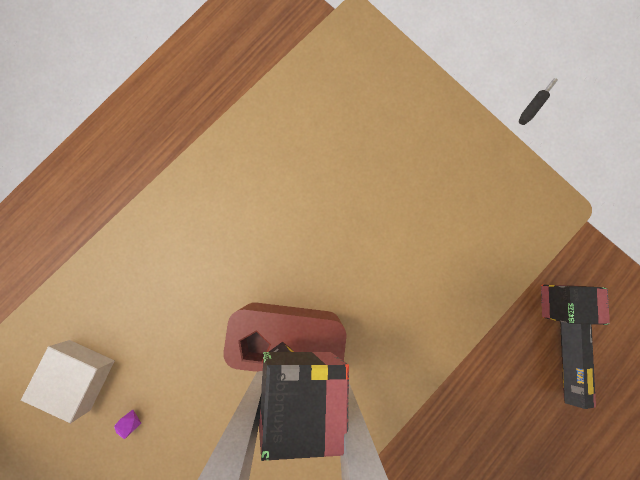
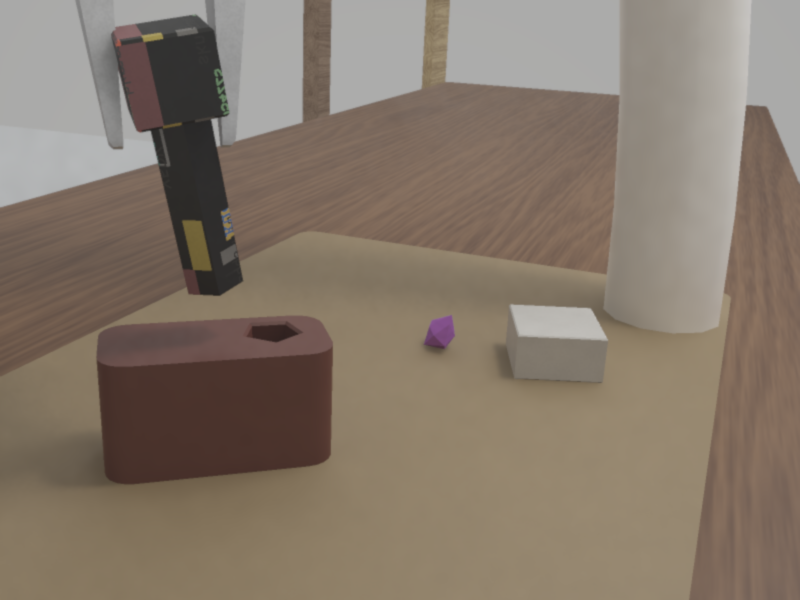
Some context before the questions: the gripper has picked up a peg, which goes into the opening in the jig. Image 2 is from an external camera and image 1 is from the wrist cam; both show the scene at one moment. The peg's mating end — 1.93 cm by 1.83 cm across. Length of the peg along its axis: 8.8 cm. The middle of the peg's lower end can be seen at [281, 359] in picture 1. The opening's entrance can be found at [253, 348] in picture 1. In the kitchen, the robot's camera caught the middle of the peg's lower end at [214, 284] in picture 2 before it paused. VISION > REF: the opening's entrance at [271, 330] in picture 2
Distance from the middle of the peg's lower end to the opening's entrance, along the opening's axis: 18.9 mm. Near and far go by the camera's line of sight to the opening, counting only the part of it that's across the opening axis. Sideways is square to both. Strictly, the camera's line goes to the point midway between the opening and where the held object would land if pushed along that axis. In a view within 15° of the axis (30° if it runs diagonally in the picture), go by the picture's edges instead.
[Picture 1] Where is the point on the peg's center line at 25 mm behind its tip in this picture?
[286, 368]

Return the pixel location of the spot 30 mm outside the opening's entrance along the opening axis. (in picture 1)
[244, 361]

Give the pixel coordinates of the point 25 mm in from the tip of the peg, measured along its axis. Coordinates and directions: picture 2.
[200, 218]

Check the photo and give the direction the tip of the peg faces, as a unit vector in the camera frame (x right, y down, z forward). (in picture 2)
[0.09, 0.88, 0.47]

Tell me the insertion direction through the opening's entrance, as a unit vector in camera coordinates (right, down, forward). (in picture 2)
[-0.04, 0.94, 0.33]

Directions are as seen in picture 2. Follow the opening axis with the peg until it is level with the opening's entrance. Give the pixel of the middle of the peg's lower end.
[215, 334]

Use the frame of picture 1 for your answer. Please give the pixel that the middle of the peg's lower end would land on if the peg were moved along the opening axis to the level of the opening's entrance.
[284, 350]

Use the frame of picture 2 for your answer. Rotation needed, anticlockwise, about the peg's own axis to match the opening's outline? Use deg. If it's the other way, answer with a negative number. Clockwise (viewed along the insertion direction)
-4

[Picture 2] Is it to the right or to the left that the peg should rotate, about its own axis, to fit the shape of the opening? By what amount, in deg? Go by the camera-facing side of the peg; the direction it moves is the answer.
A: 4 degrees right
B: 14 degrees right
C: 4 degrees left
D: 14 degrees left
C

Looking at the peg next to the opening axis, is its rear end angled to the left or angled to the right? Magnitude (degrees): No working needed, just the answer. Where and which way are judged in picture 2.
9 degrees left

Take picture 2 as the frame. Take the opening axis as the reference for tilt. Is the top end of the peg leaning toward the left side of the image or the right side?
Left side

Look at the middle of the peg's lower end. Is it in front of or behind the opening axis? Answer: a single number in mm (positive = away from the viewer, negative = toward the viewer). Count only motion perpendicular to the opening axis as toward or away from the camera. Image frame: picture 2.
-2.8

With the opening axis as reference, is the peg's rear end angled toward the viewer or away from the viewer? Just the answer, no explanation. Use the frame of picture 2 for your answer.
toward

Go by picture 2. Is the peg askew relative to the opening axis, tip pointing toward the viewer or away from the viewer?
away

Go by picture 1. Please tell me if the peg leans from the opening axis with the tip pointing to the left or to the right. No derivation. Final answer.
left

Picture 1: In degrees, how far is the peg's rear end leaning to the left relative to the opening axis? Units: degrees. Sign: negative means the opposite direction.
-7

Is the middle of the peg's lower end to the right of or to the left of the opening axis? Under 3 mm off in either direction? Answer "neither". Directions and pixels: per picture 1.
right

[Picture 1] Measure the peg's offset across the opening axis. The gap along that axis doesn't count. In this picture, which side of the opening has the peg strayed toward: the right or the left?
It has strayed toward the right.
